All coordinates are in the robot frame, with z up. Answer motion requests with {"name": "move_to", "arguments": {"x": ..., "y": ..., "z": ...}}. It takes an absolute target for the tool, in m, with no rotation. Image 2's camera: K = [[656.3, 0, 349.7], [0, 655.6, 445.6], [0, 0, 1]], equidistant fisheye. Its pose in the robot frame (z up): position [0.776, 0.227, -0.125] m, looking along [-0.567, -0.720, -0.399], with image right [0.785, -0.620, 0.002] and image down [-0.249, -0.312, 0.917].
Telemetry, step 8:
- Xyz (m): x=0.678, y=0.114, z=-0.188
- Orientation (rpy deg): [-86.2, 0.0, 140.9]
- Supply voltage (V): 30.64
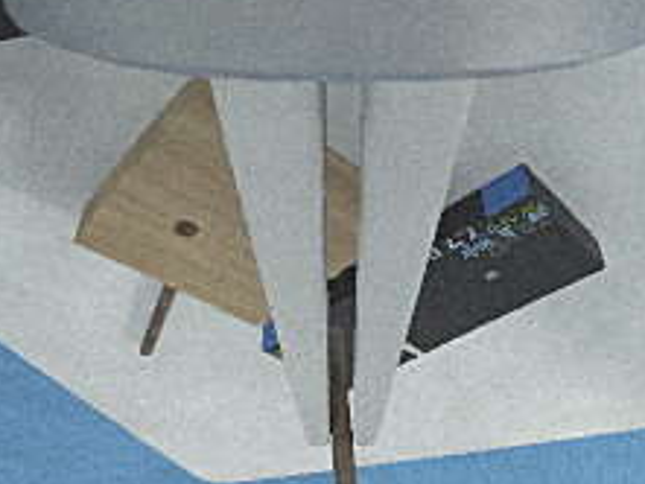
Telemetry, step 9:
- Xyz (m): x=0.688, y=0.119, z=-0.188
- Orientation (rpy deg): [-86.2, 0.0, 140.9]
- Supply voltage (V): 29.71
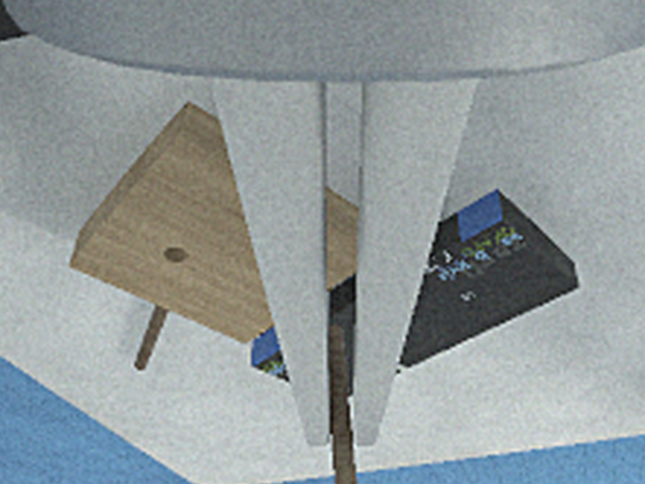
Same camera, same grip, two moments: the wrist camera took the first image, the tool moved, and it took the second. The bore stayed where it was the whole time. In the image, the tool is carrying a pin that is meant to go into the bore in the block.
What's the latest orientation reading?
[-86.2, 0.0, 140.9]

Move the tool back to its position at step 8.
{"name": "move_to", "arguments": {"x": 0.678, "y": 0.114, "z": -0.188}}
